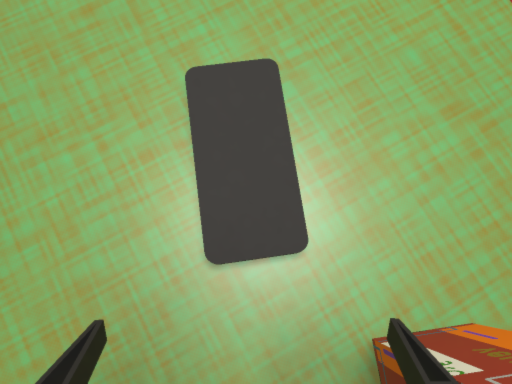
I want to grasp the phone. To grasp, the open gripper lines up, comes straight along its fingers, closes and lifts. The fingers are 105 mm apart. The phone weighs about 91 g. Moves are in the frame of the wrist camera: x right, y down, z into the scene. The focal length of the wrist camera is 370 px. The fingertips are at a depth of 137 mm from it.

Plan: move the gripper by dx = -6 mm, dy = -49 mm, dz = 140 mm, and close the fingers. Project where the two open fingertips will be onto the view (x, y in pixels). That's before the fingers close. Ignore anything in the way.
[173, 194] and [313, 195]

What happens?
It's held firmly, and lifts cleanly.
